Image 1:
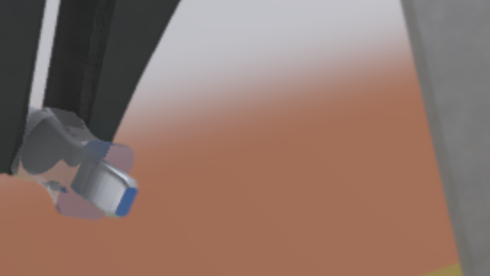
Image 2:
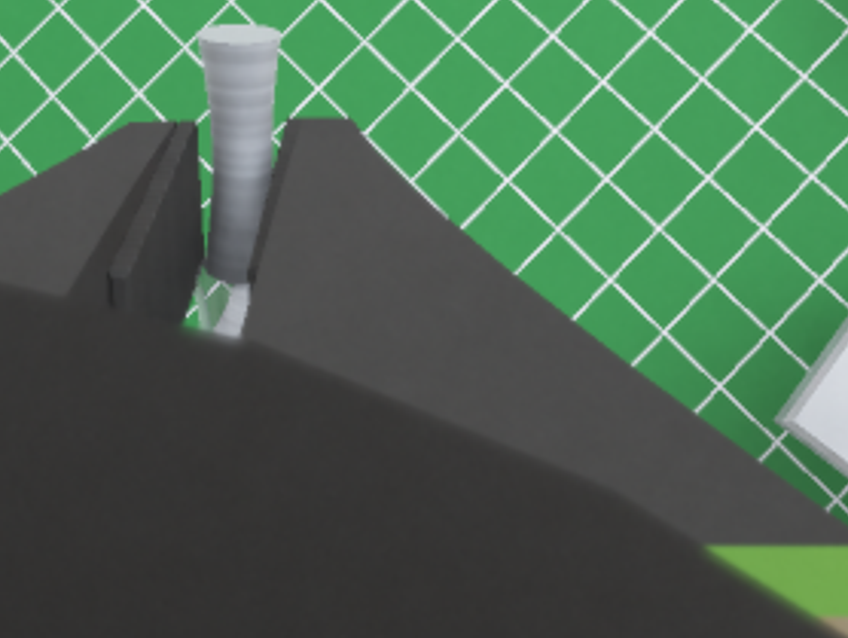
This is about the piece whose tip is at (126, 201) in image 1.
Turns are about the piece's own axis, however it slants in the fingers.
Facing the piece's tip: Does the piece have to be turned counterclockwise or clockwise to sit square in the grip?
counterclockwise

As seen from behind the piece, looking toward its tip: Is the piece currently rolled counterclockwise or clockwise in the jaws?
counterclockwise
